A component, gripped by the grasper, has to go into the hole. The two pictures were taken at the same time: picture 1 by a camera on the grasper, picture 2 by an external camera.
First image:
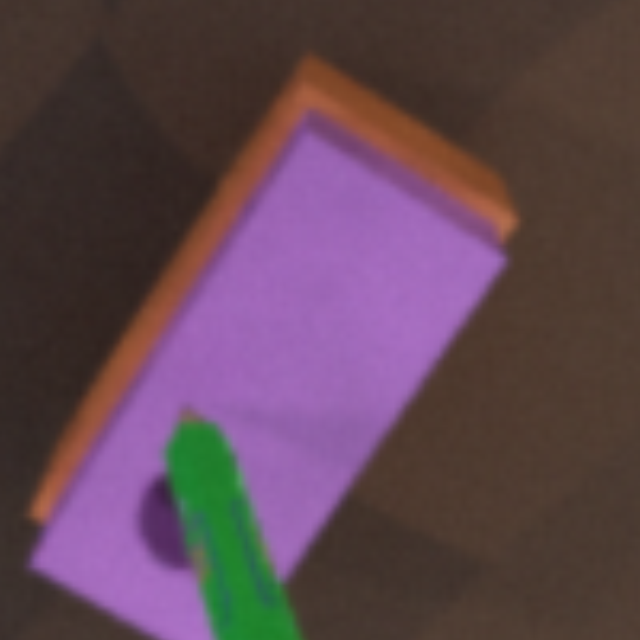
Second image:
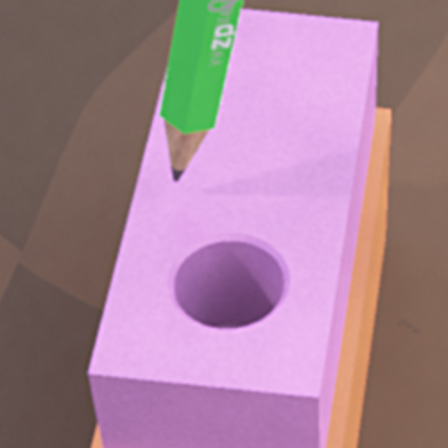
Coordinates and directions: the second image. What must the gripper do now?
Swing the component's tail end 11° left, pivoting on its leading end. Shift the component 6 mm right and 16 mm towards the camera. Then slide it straight in.
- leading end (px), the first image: (184, 407)
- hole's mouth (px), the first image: (193, 521)
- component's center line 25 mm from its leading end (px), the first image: (208, 485)
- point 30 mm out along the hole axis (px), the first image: (177, 610)
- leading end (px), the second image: (175, 179)
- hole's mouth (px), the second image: (228, 280)
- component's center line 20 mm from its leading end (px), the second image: (195, 80)
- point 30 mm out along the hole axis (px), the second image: (217, 130)
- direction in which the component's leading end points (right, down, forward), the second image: [-0.24, 0.61, 0.75]
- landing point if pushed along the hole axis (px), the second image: (177, 195)
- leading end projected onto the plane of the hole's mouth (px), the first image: (186, 400)
